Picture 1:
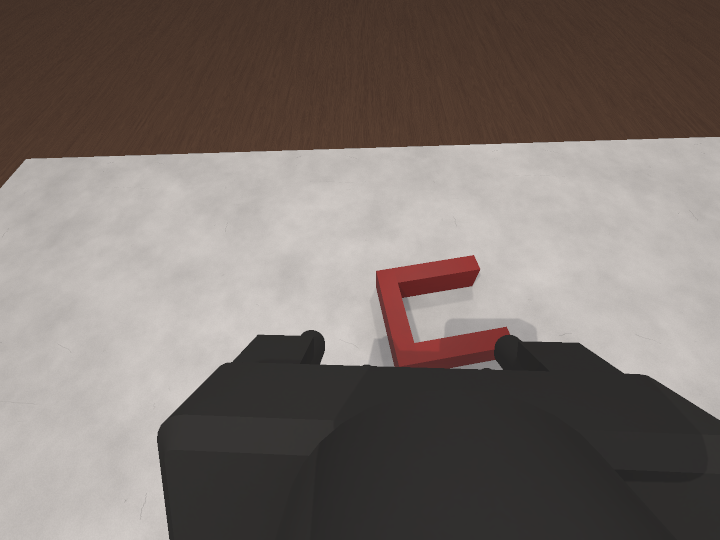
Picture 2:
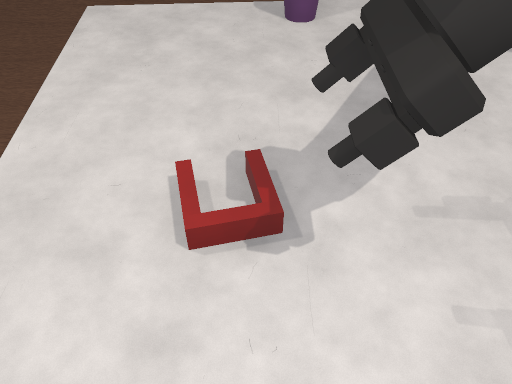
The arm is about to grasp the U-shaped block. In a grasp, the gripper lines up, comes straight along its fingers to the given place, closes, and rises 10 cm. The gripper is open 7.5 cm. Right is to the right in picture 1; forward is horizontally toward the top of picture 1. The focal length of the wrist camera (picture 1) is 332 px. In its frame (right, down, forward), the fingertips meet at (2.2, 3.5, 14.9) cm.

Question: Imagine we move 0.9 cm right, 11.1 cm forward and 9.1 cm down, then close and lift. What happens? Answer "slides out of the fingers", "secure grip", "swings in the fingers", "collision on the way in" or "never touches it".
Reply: never touches it

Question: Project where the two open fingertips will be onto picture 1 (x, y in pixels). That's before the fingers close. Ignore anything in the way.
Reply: (355, 262) and (443, 263)
